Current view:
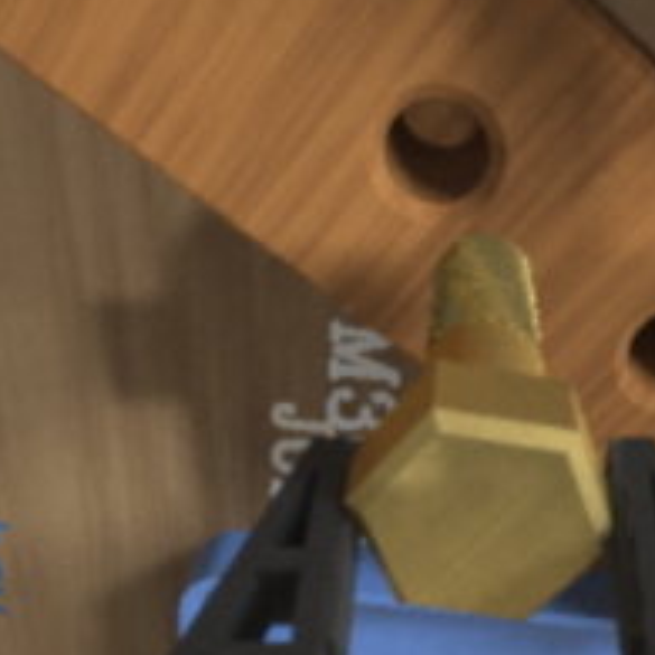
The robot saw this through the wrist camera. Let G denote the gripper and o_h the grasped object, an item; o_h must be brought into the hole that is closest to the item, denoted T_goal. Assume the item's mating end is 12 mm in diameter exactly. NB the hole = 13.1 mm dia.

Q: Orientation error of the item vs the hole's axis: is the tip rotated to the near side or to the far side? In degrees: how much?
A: 0.0°

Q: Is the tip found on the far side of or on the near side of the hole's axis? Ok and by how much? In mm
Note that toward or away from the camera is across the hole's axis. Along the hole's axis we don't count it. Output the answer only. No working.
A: Far side, 12 mm
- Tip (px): [483, 278]
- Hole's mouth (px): [436, 156]
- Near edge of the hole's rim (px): [438, 100]
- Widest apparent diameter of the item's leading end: 96 px
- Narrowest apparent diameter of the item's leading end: 90 px
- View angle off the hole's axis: 15.7°
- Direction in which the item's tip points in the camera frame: [0.00, -0.53, 0.85]
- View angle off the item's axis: 22.1°
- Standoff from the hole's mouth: 9 mm
